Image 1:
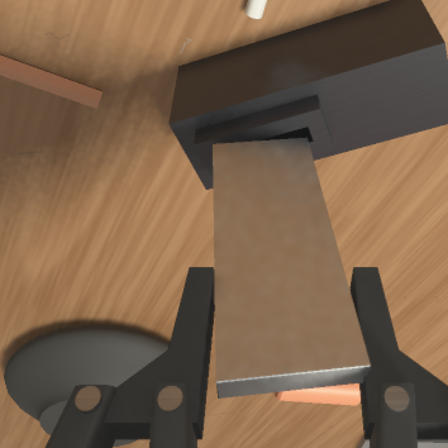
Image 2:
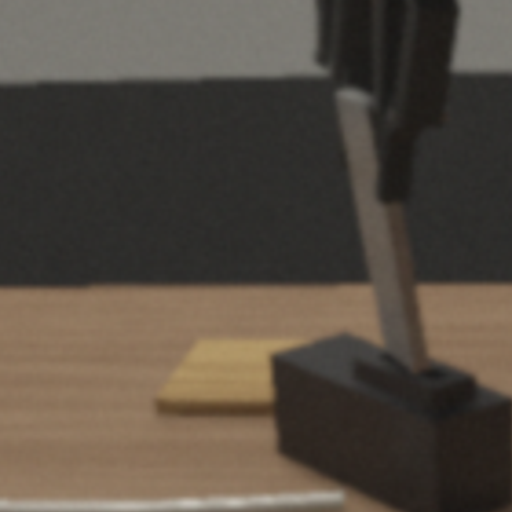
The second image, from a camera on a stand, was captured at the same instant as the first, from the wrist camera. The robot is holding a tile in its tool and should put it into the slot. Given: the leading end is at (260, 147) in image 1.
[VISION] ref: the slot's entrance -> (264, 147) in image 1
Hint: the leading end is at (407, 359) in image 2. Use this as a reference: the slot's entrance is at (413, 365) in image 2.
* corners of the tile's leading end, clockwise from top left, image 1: (212, 143), (307, 137), (306, 151), (213, 157)
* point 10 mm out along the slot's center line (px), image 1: (265, 168)
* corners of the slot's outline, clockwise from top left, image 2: (376, 356), (392, 351), (451, 374), (435, 379)
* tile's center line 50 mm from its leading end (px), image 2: (378, 203)
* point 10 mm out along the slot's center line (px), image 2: (411, 335)
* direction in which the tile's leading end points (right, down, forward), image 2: [0.17, 0.91, 0.39]
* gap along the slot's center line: 2.9 mm
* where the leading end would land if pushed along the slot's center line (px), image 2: (407, 368)
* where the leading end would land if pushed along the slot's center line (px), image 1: (260, 141)
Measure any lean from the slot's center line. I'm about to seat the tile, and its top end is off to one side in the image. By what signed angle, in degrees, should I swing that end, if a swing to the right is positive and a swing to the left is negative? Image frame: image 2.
7°
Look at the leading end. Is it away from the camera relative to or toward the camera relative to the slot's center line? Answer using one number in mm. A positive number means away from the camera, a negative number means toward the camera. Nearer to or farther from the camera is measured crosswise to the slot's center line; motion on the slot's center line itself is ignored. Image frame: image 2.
-2.1
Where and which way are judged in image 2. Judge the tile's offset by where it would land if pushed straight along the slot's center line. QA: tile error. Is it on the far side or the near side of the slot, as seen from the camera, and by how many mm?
Near side, 2.1 mm
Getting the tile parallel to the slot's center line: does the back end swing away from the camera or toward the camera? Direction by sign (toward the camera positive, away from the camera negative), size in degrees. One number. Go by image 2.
1
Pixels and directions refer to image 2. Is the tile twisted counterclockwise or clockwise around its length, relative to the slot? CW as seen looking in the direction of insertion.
clockwise
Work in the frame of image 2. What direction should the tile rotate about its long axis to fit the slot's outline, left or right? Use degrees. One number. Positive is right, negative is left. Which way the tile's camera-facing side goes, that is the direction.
17
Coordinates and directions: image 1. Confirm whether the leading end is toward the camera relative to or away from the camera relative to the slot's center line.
toward
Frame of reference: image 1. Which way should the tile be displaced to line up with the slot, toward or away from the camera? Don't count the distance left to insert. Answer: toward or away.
away
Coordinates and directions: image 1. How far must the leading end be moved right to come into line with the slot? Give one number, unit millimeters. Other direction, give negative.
1.4
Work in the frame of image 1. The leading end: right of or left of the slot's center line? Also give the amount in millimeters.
left, 1.4 mm
